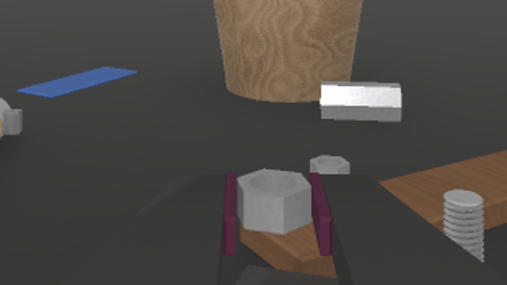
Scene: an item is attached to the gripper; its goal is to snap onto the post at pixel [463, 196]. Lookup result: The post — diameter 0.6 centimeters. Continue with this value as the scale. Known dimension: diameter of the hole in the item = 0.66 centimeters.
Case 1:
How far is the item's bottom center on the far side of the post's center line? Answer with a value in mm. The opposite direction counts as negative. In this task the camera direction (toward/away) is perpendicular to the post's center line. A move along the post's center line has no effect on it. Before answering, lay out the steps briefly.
Bottom at x=273, y=218, post at x=463, y=196
Gap along the axis ≈ 0.1 mm
Pushed straight on, it lands at x=273, y=219
Its miss has a component of 36.3 px toward the camera
Scale that way ≈ 2.75 px/mm
Offset = 36.3 / 2.75 = 13.2 mm
So: -13.2
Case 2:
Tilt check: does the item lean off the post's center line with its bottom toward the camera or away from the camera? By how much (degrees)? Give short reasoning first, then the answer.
If it were straight, the item would be seen about 67° from end-on
It's seen about 67° from end-on
Its upper end leans 67 - 67 = 0°
So: 0 degrees
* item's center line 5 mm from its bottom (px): x=273, y=183
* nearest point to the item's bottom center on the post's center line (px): x=463, y=195
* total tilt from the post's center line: 0 degrees
